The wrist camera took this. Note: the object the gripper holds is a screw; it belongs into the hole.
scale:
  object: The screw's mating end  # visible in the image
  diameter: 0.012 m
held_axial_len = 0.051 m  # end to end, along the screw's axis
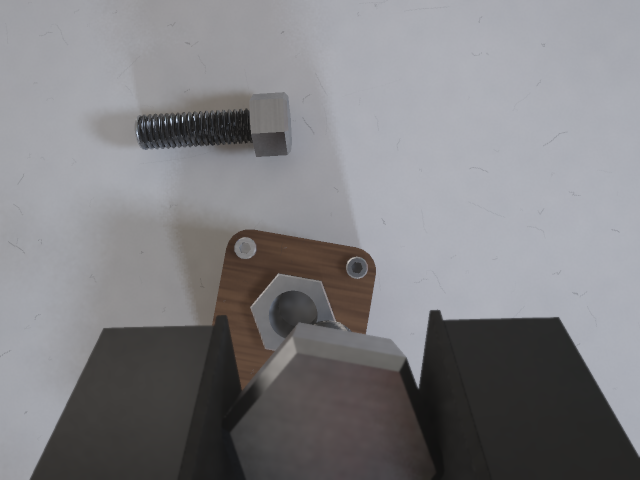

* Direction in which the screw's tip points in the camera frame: [0.03, 0.06, 1.00]

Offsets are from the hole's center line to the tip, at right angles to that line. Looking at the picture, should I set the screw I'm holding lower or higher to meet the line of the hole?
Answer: higher

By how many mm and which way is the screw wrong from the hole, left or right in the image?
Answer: 9.5 mm right

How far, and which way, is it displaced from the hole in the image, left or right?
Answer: 9.5 mm right
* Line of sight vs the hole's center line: 7 degrees

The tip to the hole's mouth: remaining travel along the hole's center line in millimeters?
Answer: Can't tell exactly when looking along the axis: about 29 to 44 mm. A look from the side would settle it.
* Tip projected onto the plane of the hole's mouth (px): x=328, y=326
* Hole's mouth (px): x=293, y=315
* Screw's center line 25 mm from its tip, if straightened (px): x=330, y=381
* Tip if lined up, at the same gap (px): x=280, y=334
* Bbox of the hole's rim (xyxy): [268, 290, 317, 339]
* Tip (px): x=329, y=350
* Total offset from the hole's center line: 9.9 mm
